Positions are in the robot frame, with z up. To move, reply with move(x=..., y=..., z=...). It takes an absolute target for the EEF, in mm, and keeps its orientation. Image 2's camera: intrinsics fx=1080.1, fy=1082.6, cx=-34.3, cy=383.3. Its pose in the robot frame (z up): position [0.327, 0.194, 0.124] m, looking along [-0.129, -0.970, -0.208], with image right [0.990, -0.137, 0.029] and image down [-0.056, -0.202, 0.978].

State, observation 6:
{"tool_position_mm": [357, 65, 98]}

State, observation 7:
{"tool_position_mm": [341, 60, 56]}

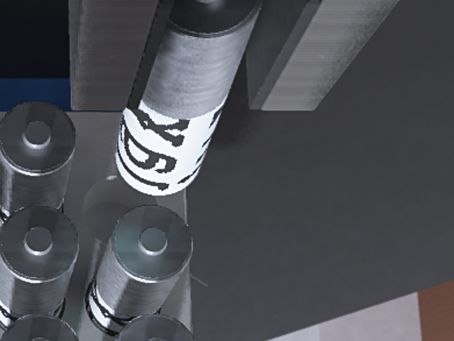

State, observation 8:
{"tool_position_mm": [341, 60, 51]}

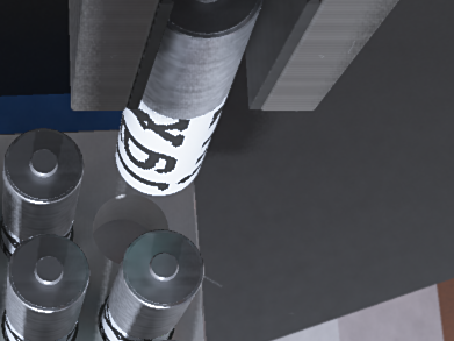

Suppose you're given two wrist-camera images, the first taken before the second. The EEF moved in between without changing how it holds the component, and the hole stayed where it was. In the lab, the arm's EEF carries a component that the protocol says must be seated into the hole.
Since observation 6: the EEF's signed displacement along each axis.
[-16, -5, -47]
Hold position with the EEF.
move(x=341, y=60, z=51)
